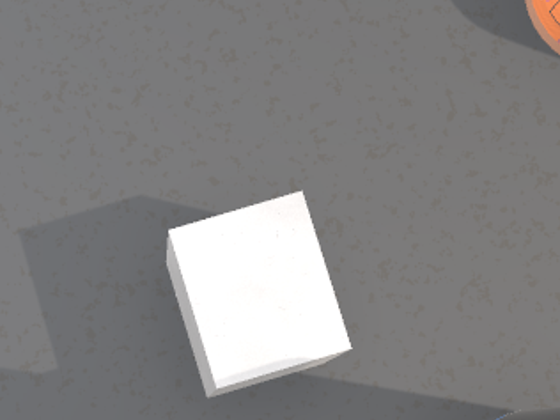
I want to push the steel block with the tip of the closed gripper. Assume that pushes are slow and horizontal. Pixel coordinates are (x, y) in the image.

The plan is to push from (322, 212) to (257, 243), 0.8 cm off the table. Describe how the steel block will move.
It slides, and turns counterclockwise by about 20° (seen from above).
